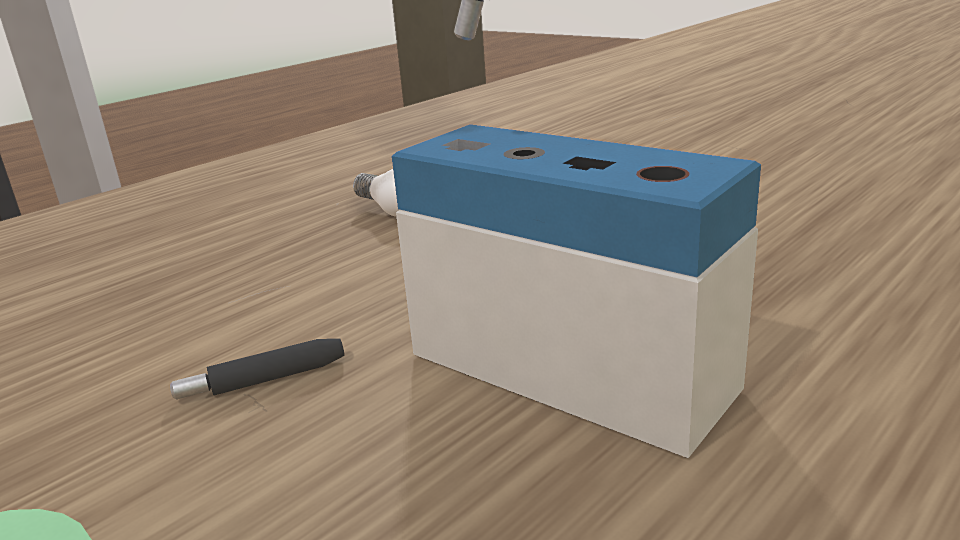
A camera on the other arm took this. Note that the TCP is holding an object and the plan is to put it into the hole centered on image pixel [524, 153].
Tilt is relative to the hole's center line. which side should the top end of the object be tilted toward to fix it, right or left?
left
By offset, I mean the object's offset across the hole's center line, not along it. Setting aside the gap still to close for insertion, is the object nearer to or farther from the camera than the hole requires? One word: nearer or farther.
farther
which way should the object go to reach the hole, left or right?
right
